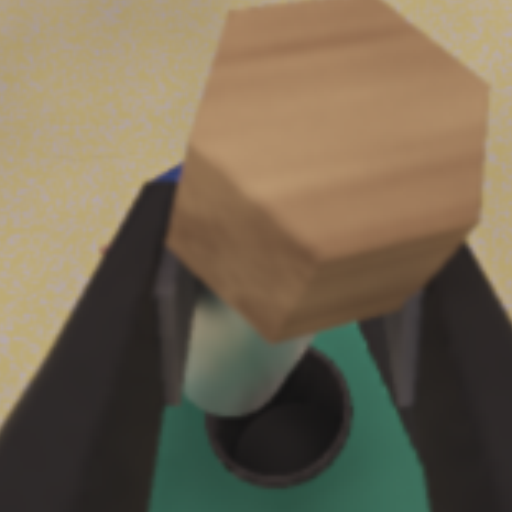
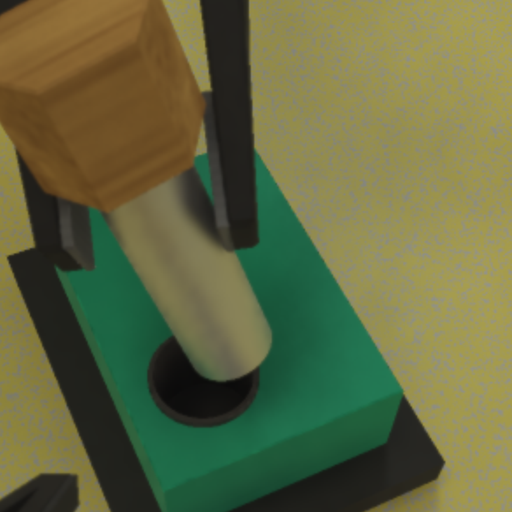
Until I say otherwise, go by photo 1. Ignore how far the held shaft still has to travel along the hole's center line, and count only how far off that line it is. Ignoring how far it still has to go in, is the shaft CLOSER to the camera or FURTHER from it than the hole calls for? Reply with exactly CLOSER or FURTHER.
FURTHER
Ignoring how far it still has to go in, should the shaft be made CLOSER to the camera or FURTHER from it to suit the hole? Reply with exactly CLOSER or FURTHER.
CLOSER
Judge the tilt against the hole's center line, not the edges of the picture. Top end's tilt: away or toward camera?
toward
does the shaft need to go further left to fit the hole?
no
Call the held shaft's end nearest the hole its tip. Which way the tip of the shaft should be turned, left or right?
It should be turned to the right.
